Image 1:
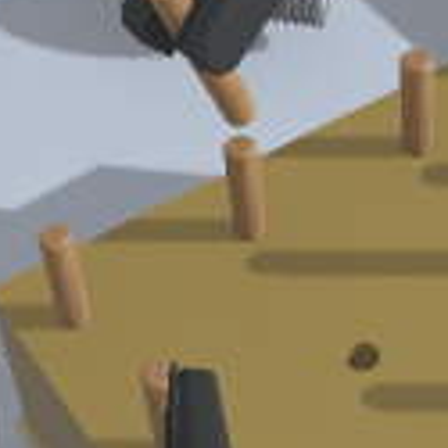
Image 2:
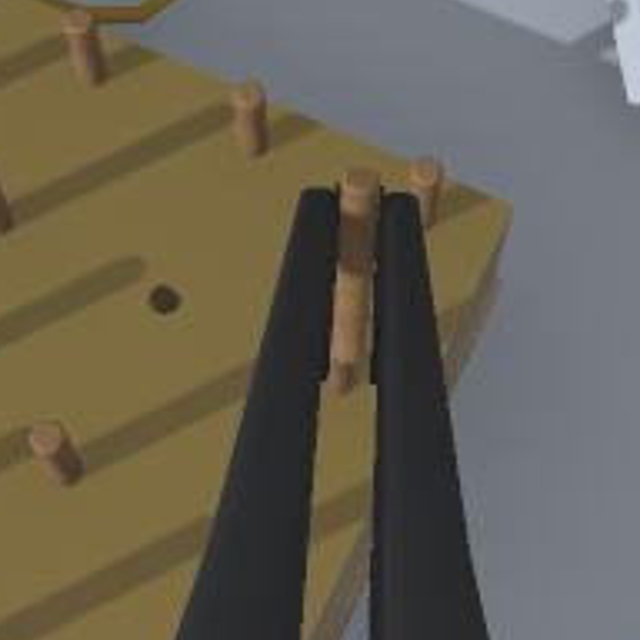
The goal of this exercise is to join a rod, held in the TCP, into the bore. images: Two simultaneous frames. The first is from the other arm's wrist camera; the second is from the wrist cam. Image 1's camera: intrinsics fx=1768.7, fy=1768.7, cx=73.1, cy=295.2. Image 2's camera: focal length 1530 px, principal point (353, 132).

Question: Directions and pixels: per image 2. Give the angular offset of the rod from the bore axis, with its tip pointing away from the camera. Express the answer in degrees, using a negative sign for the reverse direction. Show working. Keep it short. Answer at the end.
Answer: Tip at (349, 352)
30 mm back along its center line: (360, 199)
If it were straight, that would be at (353, 270)
The difference has a component of 75.4 px farther from the camera
At about 7.46 px/mm, that's 75.4 / 7.46 = 10.1 mm
Its tail end leans asin(10.1 / 30) = 20° that way, so its tip points closer to the camera
Answer: -20
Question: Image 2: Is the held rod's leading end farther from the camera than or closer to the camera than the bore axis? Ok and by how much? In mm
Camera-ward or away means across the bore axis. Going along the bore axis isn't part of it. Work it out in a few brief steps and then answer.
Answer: Image 2: tip at (349, 352), bore at (165, 299)
Image 1: tip at (241, 114), bore at (362, 356)
Let g be the gap along the axis, d the offset away from image 2's camera, and s the offset to the right in image 2
s ≈ 25.8 mm
In image 2 it looks -13.4 mm out along the axis: 0.37 g + 0.92 d - 0.13 s = -13.4
In image 1 it looks 35.3 mm out along the axis: 0.64 g - 0.69 d + 0.34 s = 35.3
Solving: g = 20.7 mm, d = -19.2 mm
Answer: Closer, 19.2 mm
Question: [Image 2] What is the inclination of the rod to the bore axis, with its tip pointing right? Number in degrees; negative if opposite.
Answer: -4
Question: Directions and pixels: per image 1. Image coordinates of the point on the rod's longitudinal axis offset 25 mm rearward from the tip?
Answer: (184, 19)
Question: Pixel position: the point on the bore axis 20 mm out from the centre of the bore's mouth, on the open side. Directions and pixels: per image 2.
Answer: (152, 248)
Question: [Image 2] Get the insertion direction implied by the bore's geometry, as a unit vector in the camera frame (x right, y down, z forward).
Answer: [-0.02, 0.46, 0.89]
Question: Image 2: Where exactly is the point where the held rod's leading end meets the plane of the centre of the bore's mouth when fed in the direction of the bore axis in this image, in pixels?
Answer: (346, 397)
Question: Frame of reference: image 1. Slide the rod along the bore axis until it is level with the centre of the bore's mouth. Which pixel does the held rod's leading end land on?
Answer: (254, 215)
